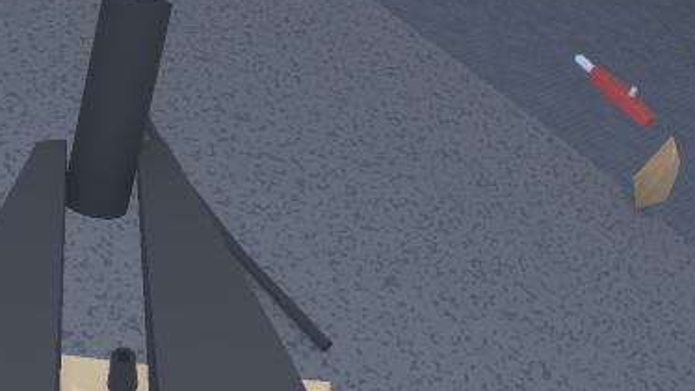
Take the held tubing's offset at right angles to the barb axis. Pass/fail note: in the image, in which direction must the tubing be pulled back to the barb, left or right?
Right
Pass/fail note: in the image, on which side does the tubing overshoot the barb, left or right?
Left
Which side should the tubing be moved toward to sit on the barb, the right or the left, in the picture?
right
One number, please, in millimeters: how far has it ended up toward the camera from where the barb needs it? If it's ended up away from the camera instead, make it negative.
-14.5 mm
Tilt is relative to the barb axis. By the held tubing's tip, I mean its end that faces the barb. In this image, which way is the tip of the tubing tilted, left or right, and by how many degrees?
Left, 11 degrees
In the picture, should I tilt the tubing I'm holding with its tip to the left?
No
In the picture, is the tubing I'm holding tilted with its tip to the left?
Yes
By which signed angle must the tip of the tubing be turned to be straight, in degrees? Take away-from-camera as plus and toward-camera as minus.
+19°
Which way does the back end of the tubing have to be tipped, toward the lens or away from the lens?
Toward the lens
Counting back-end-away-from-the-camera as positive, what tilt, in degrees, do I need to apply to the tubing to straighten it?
-19 degrees
